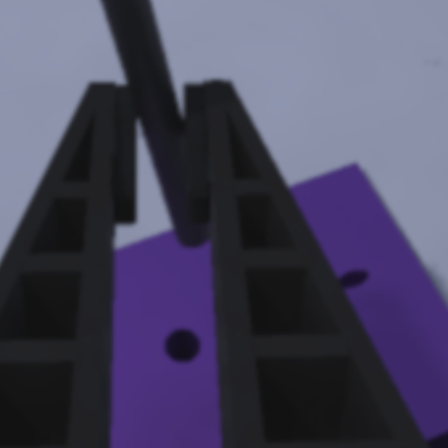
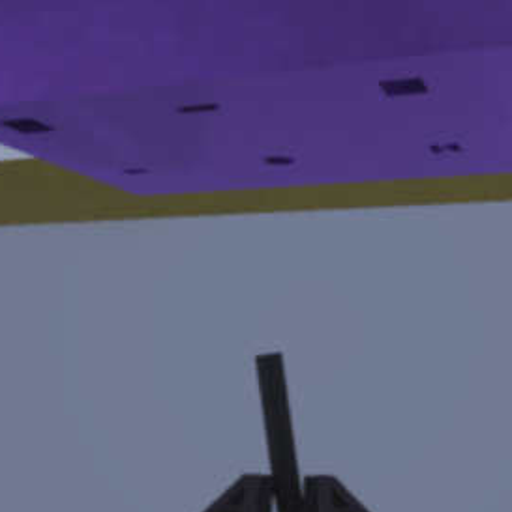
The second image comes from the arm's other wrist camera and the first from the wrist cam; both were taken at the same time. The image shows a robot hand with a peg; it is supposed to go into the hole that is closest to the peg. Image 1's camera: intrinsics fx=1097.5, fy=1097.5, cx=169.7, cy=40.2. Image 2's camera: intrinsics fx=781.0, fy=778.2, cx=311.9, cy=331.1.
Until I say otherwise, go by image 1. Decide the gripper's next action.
Swing the peg's rear end 9° right, pivoting on its tip. Shift the peg 1.2 mm left. Then push it straight in.
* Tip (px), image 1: (193, 231)
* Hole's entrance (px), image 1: (182, 345)
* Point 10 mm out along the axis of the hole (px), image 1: (182, 315)
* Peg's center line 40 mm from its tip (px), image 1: (134, 28)
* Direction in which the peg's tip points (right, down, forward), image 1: [0.16, 0.63, 0.76]
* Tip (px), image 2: (268, 353)
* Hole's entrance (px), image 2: (279, 160)
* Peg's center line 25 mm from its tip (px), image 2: (288, 498)
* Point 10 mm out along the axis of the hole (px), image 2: (278, 217)
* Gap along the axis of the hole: 33.7 mm
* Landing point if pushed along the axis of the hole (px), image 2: (271, 160)
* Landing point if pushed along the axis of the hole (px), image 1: (190, 347)
